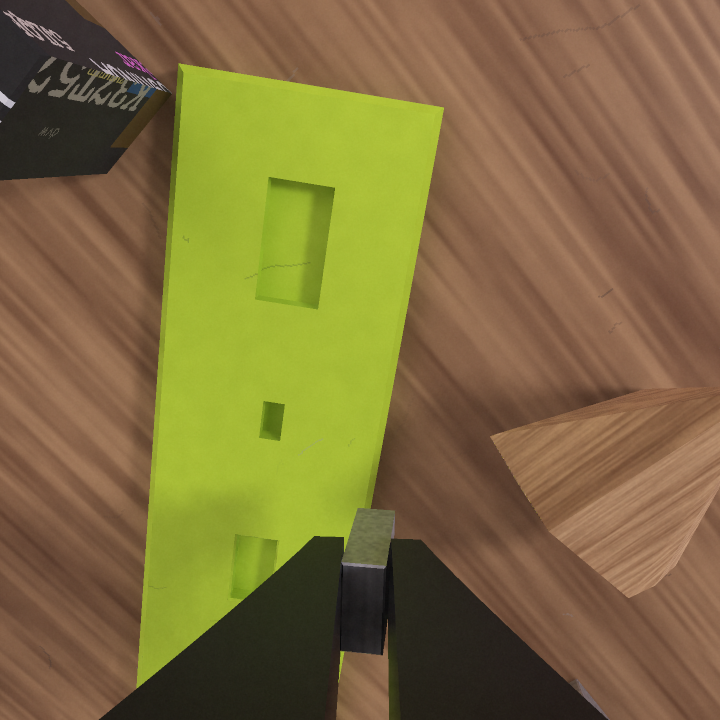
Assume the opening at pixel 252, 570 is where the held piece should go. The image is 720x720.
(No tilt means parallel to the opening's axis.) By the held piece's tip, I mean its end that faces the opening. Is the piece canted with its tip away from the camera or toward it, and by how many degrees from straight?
Tip away from the camera, 6°
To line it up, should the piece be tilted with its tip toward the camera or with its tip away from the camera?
Tilt it 6° with its tip toward the camera.
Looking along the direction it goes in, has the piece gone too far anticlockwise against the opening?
Yes
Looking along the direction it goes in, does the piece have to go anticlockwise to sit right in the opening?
No
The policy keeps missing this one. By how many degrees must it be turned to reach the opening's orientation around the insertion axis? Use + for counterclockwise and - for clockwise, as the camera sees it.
-8°
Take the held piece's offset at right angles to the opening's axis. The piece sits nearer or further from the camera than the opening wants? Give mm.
Nearer, 27.7 mm.
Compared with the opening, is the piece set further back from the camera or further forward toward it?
Further forward
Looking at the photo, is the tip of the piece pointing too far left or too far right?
It's pointing too far right.
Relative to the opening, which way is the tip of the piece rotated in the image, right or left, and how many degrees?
Right, 6 degrees
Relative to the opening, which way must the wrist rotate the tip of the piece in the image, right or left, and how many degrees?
Left, 6 degrees
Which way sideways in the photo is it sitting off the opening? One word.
right
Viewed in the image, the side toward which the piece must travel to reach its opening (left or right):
Left
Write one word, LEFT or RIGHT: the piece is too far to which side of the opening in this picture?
RIGHT
